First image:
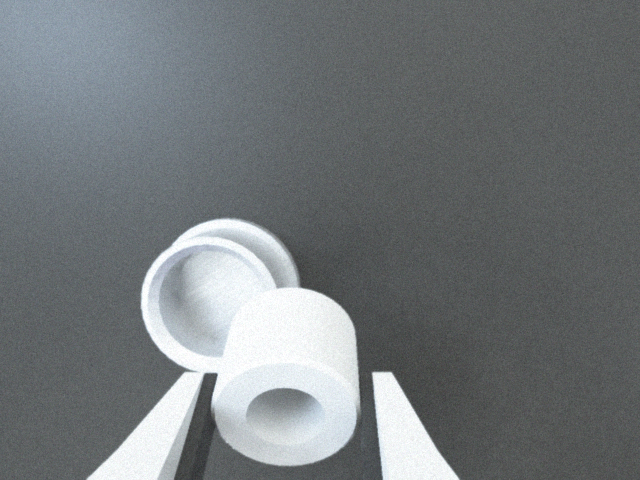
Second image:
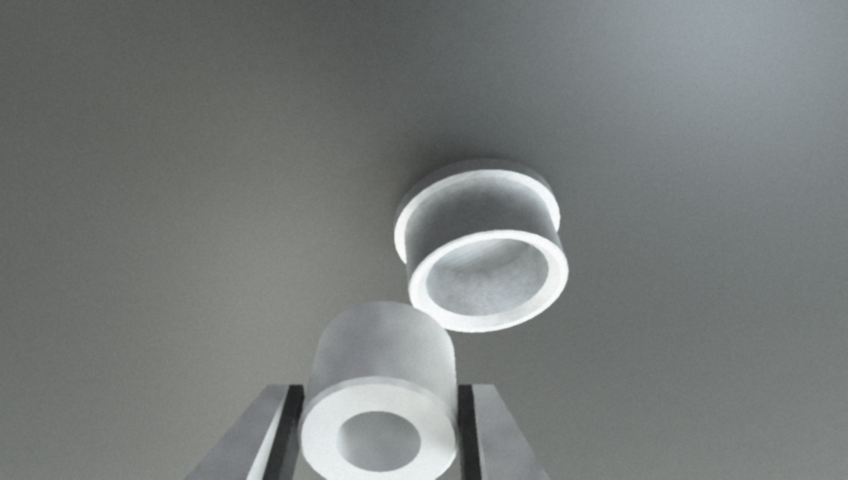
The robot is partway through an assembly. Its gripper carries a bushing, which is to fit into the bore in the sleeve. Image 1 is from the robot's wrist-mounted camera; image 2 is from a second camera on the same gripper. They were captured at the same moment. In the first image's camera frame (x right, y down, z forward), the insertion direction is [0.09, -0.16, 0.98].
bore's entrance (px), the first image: (209, 307)
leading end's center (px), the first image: (292, 340)
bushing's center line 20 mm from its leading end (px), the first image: (285, 415)
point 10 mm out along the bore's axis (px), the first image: (195, 320)
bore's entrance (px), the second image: (488, 287)
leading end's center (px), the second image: (385, 357)
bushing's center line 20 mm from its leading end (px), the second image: (378, 440)
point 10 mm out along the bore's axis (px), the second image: (497, 326)
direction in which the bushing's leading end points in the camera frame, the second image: [0.00, -0.47, 0.88]
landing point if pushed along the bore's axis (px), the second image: (381, 290)
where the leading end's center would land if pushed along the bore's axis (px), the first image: (303, 316)

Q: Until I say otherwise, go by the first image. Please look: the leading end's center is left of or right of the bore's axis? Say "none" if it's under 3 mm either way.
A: right

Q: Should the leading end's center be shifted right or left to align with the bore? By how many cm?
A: left, 2.25 cm

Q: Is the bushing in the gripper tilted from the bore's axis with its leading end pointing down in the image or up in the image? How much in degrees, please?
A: up, 19.0 degrees

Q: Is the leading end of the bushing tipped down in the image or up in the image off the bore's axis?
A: up

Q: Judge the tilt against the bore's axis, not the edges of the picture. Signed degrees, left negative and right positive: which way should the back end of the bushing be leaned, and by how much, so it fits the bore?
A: -5.1°

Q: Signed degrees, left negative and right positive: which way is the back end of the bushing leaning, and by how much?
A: +5.1°

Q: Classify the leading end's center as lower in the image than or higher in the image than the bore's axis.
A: lower

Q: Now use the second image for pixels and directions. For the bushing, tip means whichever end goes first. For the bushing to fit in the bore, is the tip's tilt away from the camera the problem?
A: Yes
